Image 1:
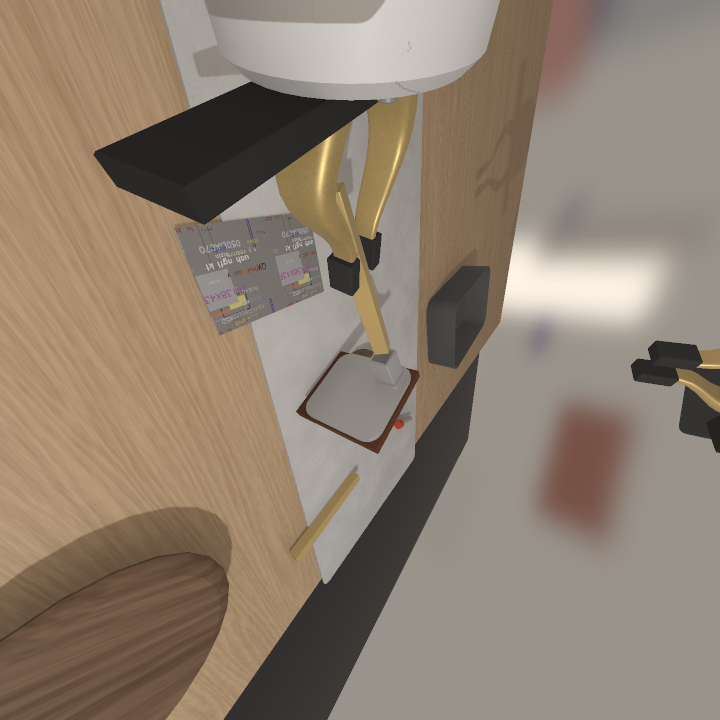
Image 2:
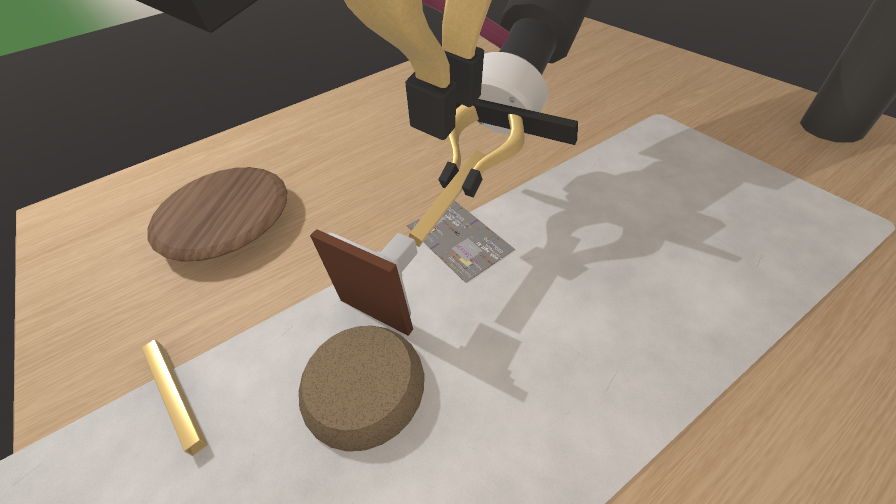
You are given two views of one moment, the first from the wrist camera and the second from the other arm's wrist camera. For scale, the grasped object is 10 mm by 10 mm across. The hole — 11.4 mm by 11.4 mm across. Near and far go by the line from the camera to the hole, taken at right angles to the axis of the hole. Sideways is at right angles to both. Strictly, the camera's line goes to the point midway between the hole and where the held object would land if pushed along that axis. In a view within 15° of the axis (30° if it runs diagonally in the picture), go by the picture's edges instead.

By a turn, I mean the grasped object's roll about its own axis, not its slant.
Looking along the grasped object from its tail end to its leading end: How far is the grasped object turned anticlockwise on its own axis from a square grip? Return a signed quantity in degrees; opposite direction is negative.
24
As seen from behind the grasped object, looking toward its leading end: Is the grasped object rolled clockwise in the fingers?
No
